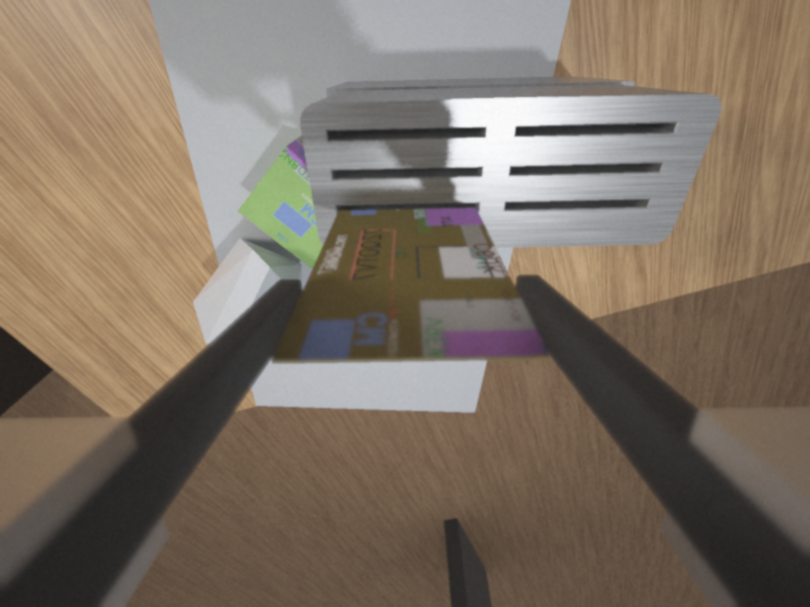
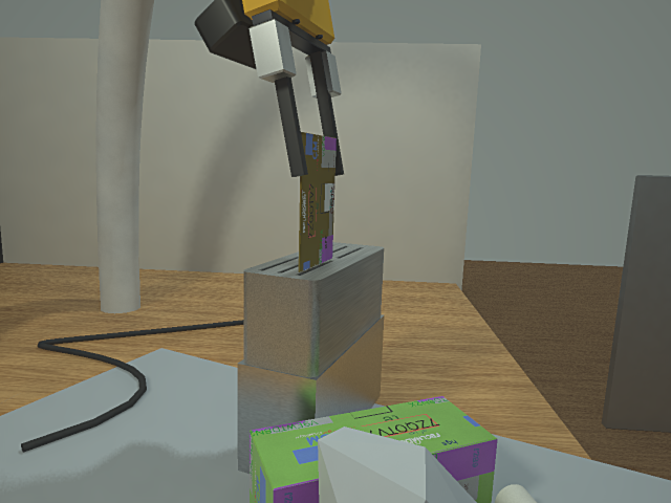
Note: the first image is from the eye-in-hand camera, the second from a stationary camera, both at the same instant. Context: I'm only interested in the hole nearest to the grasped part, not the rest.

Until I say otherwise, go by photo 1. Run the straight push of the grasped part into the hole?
Yes. It's lined up and straight, so guide it straight in.
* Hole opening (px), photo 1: (407, 208)
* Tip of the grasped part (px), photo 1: (407, 210)
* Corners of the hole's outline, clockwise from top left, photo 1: (336, 206), (479, 203), (478, 210), (337, 213)
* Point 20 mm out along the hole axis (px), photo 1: (408, 227)
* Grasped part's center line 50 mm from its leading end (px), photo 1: (408, 271)
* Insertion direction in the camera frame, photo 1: [0.00, -0.55, 0.83]
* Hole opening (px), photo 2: (316, 267)
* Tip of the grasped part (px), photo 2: (316, 264)
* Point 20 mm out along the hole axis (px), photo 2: (317, 238)
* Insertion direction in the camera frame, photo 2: [-0.03, 0.98, 0.17]
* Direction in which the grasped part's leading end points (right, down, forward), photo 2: [-0.03, 0.98, 0.17]
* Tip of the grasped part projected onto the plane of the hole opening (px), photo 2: (316, 267)
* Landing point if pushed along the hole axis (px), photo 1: (407, 208)
